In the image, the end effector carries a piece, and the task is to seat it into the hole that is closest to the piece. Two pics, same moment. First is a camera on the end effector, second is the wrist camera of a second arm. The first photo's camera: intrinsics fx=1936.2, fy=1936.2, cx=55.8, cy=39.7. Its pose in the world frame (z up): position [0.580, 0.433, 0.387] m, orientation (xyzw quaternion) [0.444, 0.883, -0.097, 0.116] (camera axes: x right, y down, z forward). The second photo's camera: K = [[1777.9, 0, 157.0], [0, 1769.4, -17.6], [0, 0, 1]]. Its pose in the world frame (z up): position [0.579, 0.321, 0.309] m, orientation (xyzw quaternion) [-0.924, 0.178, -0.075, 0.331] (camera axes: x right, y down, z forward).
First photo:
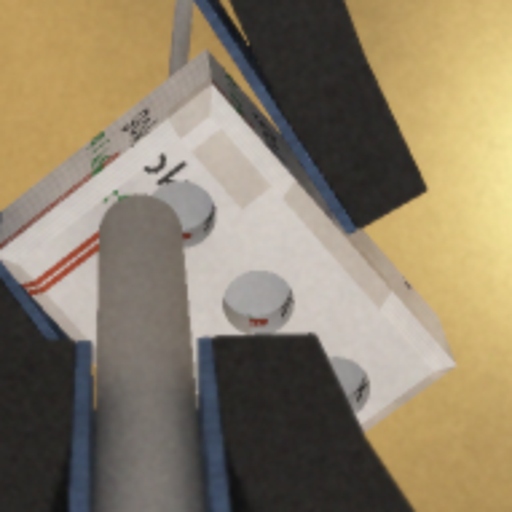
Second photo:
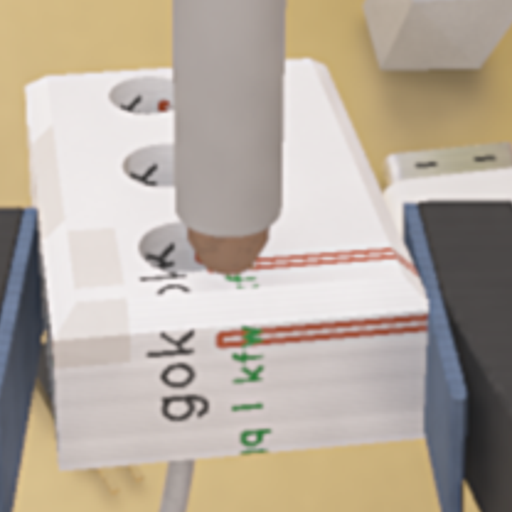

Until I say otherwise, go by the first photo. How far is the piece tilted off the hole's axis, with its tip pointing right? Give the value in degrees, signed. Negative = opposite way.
0.0
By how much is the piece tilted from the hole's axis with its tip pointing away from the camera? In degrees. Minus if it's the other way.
0.0
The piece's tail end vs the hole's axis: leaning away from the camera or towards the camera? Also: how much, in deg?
0.0°
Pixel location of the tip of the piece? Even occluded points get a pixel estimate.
(140, 215)
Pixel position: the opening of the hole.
(180, 215)
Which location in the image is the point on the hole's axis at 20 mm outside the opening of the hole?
(186, 287)
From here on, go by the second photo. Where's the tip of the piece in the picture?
(228, 260)
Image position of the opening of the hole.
(184, 246)
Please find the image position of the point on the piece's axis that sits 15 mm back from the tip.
(228, 109)
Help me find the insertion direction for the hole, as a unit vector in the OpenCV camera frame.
[0.01, 0.91, 0.42]
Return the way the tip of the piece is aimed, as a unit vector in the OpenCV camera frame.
[0.01, 0.91, 0.42]
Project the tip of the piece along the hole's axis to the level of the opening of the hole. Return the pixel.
(228, 262)
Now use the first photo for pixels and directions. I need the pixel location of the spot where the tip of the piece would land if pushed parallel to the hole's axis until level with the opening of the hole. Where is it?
(140, 214)
